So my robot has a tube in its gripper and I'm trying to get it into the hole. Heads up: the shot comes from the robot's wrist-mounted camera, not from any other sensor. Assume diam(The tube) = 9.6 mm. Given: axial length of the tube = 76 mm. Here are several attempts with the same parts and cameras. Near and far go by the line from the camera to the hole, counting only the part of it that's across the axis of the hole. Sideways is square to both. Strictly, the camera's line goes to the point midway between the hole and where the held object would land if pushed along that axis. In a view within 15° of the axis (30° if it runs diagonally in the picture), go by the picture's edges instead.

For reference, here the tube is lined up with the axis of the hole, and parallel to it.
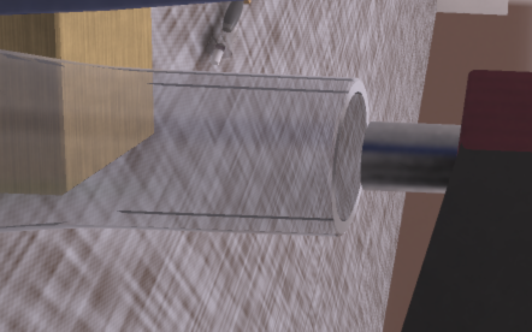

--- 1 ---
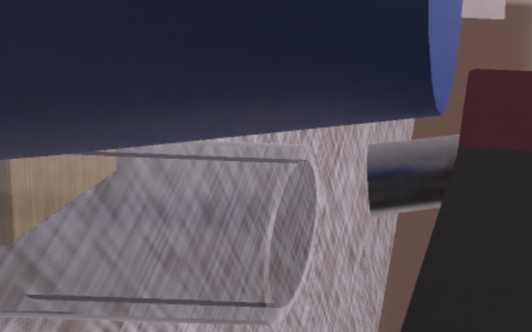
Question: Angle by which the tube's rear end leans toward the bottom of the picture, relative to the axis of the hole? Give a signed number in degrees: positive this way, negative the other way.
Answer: -9
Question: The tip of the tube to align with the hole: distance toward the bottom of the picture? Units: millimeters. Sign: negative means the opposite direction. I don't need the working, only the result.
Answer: 6.8
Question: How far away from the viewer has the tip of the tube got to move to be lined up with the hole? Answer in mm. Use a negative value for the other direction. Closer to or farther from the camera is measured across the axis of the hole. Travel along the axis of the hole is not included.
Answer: -1.9
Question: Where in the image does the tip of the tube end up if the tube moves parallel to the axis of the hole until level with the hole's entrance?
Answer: [307, 177]

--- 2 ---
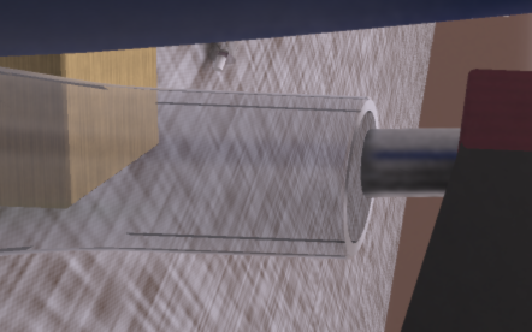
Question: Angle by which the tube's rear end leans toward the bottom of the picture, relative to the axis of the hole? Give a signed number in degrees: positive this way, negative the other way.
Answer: -3
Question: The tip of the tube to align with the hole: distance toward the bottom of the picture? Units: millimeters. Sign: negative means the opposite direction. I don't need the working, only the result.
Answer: 1.7
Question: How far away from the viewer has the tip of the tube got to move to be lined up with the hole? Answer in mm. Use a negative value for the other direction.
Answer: -1.0
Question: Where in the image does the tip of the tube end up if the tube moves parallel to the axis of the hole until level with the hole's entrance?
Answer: [366, 162]

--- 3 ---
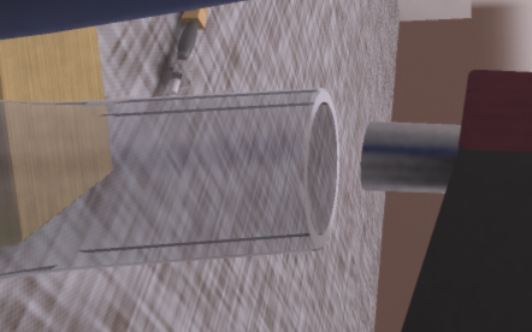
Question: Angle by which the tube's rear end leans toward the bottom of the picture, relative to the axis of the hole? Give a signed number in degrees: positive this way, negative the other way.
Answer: 6
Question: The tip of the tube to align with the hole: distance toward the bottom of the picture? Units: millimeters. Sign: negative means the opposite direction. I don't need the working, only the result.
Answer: 1.1
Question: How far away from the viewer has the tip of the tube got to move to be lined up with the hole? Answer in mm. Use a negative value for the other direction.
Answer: -1.2
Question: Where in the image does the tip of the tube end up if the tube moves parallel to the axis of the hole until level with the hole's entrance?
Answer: [326, 158]

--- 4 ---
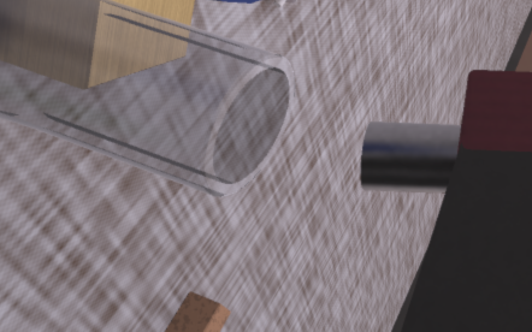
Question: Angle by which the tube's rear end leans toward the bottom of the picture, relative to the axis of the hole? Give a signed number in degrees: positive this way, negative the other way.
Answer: -16
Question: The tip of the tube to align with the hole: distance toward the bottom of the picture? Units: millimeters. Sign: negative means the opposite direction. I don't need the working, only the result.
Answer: 1.2
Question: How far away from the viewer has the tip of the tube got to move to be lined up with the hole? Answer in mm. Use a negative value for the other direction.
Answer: 1.7
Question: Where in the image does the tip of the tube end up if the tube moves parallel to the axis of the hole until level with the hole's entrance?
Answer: [252, 115]

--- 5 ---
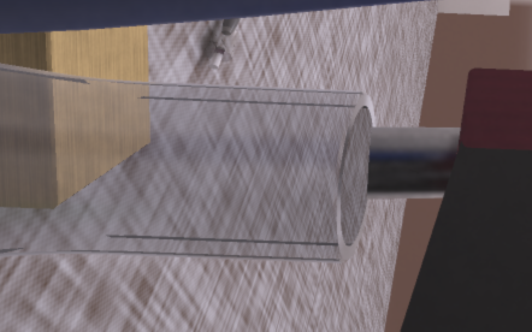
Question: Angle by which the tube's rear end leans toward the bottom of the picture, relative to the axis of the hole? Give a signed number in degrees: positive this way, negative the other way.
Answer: -3
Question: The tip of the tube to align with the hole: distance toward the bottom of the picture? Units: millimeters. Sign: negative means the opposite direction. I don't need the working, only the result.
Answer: 1.5
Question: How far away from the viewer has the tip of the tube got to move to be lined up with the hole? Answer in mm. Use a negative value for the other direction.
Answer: -1.8
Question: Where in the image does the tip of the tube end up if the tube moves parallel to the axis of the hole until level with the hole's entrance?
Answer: [362, 162]

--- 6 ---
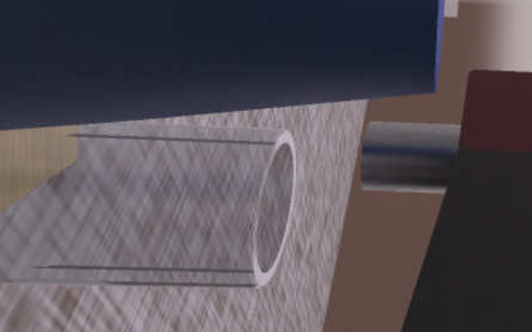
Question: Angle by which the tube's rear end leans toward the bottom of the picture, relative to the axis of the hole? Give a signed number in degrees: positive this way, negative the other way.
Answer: 0
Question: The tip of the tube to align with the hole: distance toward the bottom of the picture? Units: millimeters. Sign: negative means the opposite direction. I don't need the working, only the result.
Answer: 7.4
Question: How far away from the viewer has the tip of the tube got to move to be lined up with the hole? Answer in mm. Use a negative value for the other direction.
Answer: 6.0
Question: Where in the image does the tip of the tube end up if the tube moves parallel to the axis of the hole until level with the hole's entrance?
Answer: [274, 151]

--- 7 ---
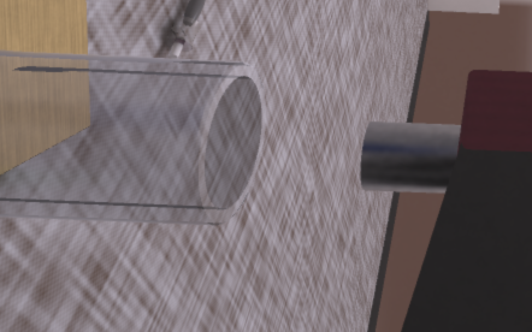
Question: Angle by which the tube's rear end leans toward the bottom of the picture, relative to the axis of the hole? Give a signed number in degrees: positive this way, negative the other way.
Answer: 0
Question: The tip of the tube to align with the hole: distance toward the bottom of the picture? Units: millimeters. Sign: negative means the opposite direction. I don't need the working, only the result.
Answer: -1.2
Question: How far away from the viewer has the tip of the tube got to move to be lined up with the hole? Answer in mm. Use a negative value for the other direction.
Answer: -3.2
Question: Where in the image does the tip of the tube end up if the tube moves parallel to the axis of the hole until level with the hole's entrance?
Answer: [243, 149]
